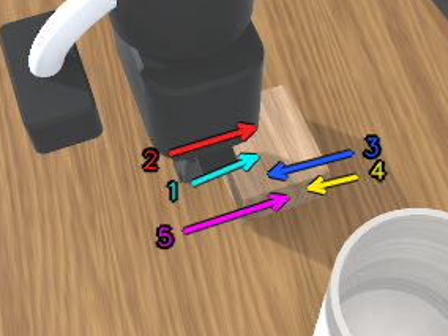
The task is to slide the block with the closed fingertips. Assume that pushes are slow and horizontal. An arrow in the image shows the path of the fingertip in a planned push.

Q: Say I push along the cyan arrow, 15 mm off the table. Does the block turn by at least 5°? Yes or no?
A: No
